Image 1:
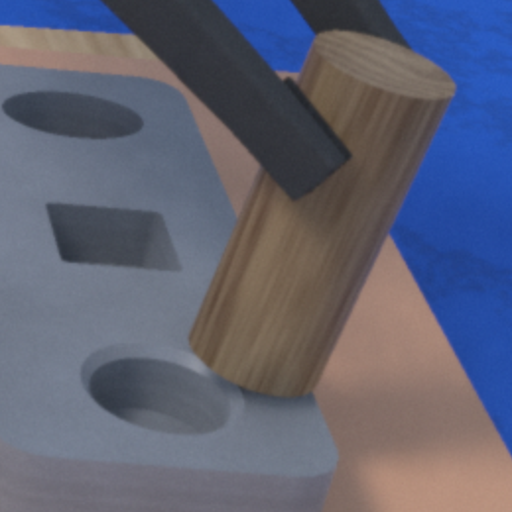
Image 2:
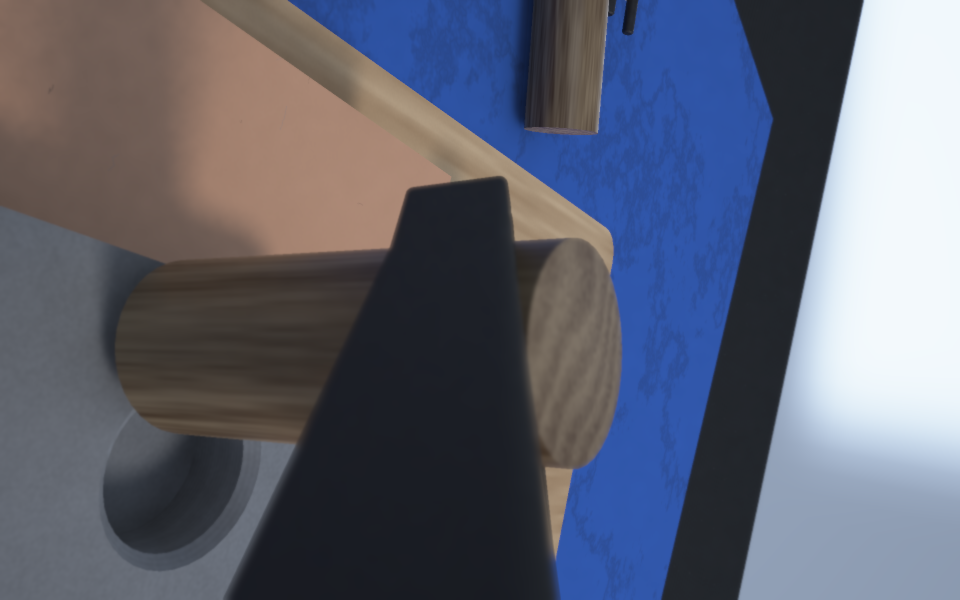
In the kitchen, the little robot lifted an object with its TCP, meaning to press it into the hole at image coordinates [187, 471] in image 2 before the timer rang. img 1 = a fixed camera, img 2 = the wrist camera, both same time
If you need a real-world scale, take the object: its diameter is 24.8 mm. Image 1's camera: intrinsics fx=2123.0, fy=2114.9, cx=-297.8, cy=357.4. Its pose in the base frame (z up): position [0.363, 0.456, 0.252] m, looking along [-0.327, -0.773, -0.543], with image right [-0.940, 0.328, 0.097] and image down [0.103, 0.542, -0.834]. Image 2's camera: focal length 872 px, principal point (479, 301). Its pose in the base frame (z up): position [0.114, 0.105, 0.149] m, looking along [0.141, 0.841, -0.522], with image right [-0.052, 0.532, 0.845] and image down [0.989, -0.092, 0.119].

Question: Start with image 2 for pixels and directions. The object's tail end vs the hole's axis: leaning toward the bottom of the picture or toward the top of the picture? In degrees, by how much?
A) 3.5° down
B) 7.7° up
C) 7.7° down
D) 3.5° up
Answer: B
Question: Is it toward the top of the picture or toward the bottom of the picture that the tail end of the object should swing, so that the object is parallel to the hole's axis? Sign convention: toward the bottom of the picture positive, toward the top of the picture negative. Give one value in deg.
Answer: 7.7
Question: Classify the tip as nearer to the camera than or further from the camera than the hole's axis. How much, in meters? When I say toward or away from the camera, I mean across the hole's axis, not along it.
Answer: nearer, 0.0096 m
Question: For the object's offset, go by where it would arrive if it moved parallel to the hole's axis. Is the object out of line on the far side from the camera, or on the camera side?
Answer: On the camera side, 9.6 mm.
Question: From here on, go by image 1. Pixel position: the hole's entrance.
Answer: (161, 387)
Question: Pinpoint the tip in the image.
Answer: (253, 357)
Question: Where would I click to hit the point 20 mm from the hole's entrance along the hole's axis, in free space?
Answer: (186, 293)
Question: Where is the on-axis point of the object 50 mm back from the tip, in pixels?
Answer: (359, 119)
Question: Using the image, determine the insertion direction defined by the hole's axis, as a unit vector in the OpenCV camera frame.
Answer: [-0.10, 0.83, 0.54]
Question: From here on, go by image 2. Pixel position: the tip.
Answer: (189, 346)
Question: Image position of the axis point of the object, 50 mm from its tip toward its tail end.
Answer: (494, 351)
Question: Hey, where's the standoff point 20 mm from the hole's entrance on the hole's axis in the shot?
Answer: (285, 503)
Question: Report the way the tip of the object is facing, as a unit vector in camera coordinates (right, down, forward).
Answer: [-0.86, 0.02, 0.51]
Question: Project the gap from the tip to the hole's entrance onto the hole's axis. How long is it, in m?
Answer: 0.0027 m
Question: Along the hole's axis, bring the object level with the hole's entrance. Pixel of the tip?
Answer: (177, 343)
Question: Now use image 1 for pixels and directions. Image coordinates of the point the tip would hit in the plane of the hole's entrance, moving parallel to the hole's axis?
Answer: (249, 370)
